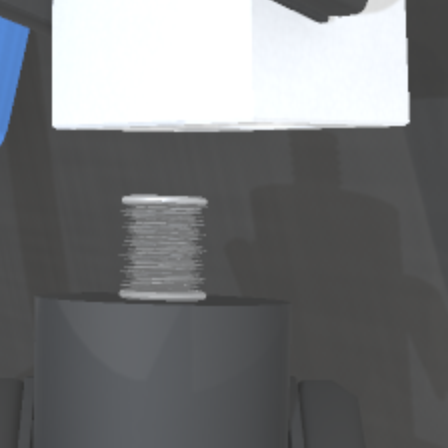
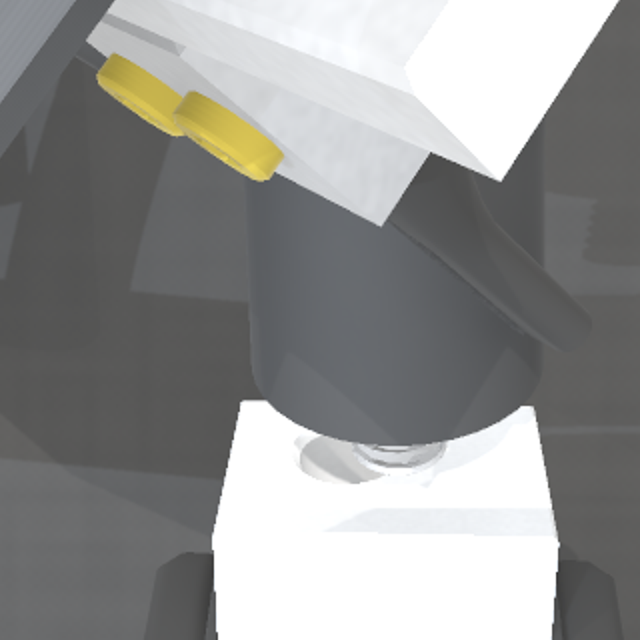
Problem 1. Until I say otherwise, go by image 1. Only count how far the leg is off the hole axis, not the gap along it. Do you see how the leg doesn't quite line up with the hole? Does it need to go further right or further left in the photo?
It needs to go further right.

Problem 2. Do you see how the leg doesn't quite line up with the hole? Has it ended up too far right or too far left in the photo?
It's ended up too far left.

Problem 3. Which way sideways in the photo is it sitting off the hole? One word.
left

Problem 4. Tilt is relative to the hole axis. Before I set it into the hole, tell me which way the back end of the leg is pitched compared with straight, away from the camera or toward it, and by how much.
Toward the camera by 4°

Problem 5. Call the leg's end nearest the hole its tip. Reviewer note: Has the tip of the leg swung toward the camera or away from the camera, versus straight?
The tip has swung 4° away from the camera.

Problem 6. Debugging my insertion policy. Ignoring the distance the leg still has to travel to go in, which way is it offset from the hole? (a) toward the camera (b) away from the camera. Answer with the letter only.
a
